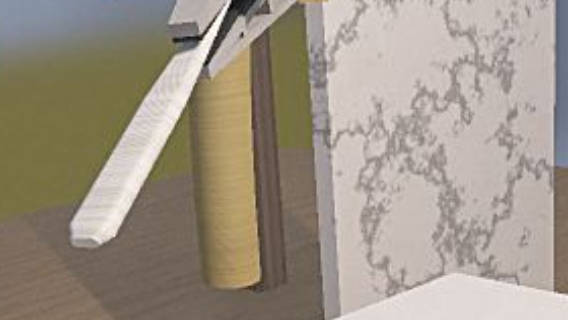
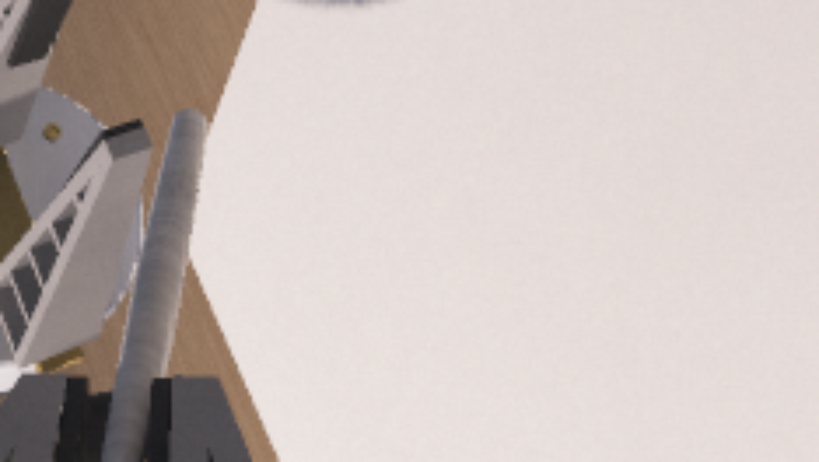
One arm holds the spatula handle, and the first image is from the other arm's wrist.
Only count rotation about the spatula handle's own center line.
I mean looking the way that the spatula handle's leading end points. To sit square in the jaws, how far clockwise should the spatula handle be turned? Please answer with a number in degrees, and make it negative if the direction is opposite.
-5
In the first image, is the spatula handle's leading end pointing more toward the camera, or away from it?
toward
